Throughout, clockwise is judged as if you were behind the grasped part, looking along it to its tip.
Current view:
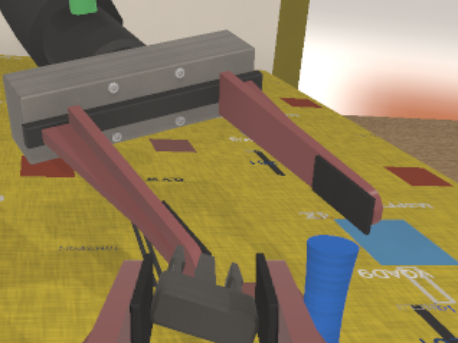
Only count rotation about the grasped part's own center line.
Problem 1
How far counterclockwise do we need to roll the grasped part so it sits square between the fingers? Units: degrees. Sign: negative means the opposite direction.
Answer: 18
